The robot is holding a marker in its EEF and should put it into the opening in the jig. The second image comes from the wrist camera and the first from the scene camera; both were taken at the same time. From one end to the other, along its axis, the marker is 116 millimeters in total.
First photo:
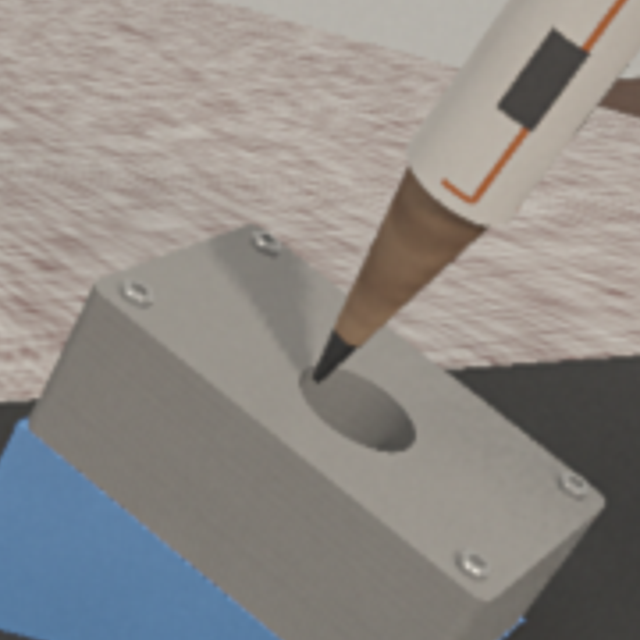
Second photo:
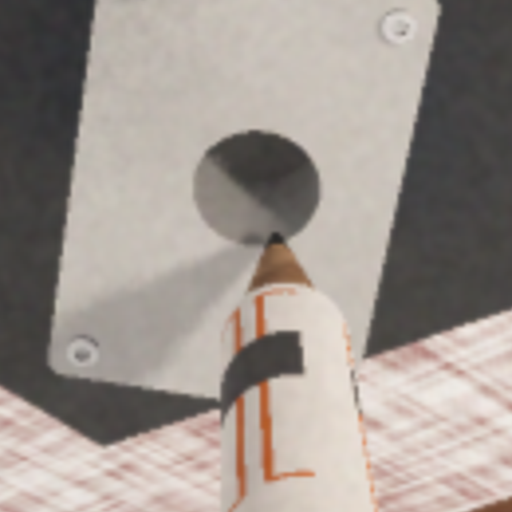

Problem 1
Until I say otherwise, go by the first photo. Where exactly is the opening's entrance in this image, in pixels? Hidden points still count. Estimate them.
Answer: (358, 408)

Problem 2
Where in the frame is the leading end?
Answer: (316, 379)

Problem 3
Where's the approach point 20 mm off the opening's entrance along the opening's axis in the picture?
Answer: (422, 302)

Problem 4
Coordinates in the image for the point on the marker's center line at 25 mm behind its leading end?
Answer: (406, 254)

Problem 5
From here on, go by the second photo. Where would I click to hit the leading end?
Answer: (275, 236)

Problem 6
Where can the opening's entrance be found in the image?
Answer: (256, 189)

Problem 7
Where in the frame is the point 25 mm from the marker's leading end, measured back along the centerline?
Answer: (281, 301)

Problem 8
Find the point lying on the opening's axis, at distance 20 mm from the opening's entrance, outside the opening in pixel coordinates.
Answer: (252, 248)

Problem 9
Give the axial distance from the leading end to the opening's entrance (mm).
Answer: 1.6

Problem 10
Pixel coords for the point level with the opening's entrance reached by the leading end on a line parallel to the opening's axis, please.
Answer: (275, 231)

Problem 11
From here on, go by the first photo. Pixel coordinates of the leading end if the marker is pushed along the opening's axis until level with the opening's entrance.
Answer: (311, 387)

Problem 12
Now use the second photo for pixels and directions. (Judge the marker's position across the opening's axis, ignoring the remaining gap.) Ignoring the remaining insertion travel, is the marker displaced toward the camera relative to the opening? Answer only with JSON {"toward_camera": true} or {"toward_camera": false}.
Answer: {"toward_camera": false}

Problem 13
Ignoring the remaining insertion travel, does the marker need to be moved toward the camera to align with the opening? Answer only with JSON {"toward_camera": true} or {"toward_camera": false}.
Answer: {"toward_camera": true}

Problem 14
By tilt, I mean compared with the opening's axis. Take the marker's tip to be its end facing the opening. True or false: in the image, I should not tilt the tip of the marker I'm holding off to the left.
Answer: True

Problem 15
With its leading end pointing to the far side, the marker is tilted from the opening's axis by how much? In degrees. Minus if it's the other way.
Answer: 5

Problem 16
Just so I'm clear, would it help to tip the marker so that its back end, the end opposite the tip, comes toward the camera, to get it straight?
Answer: No

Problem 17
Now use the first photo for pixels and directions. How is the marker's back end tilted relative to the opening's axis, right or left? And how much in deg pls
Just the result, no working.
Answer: 5° right

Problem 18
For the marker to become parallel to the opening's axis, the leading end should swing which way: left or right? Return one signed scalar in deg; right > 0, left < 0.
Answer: 5
